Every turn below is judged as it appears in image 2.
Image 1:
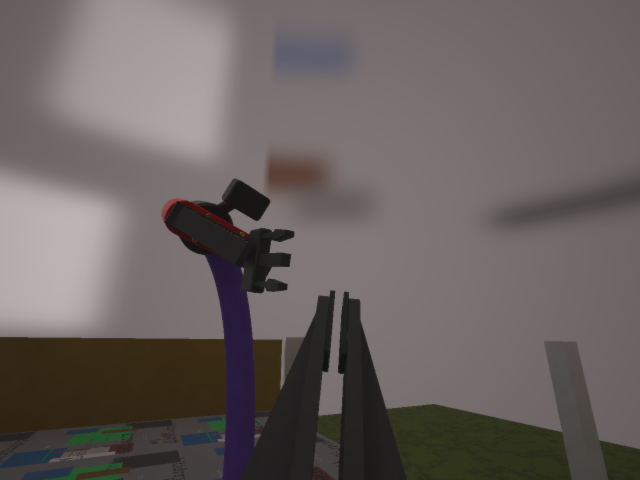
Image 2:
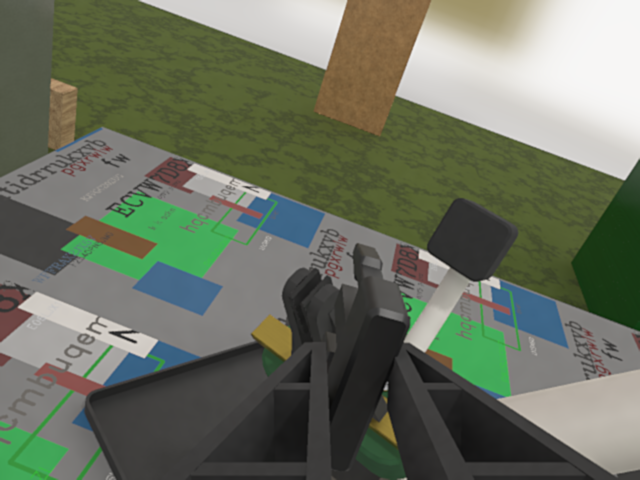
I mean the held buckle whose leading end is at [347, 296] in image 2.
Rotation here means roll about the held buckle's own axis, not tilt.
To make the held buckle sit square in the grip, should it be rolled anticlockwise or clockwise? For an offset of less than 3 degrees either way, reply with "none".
anticlockwise
